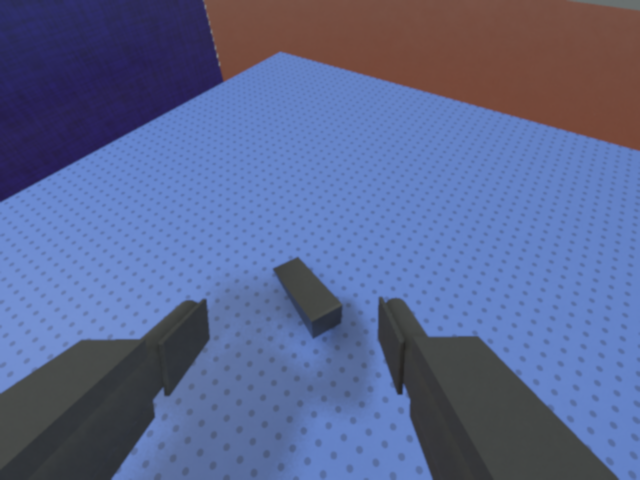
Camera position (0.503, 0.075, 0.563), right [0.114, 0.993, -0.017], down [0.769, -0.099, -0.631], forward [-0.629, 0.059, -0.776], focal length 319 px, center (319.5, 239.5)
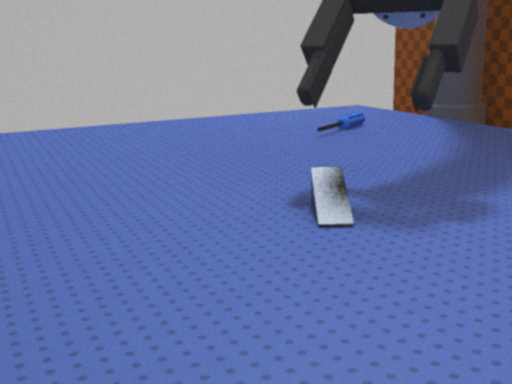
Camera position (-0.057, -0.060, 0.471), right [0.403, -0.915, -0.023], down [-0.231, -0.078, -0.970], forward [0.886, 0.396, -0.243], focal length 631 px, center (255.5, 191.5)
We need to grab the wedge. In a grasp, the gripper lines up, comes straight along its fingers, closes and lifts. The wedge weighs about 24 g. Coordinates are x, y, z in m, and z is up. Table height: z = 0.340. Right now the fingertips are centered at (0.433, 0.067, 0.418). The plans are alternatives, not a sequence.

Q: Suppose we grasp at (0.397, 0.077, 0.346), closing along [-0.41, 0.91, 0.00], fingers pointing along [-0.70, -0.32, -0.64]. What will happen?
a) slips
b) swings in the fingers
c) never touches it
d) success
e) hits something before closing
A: e

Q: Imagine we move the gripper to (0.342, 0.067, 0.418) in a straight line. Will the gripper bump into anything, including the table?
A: No

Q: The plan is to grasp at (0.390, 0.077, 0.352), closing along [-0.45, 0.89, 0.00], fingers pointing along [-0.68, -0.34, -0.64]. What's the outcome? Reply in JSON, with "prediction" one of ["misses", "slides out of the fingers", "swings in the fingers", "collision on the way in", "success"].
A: {"prediction": "success"}
